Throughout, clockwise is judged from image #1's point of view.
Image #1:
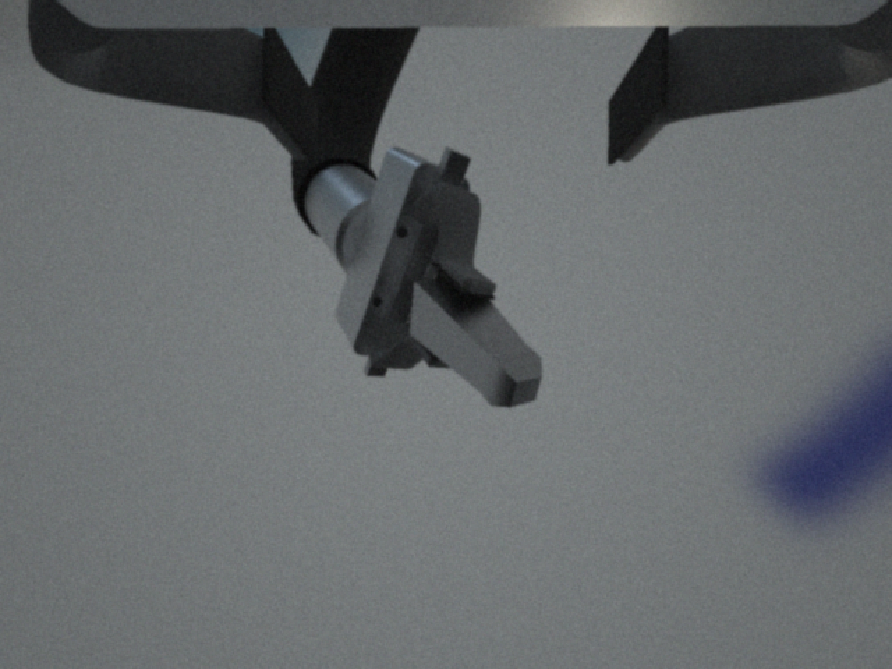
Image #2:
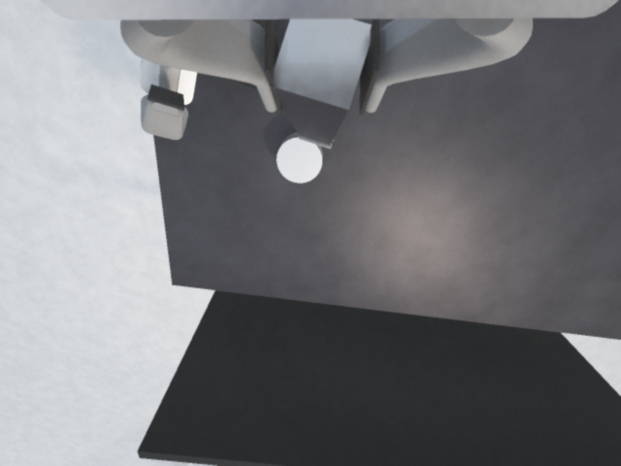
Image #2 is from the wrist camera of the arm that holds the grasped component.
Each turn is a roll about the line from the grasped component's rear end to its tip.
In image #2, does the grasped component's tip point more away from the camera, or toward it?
away
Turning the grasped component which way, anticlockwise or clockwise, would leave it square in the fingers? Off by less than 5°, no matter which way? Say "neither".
clockwise
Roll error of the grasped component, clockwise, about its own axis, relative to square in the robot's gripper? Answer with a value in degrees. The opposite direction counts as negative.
-17
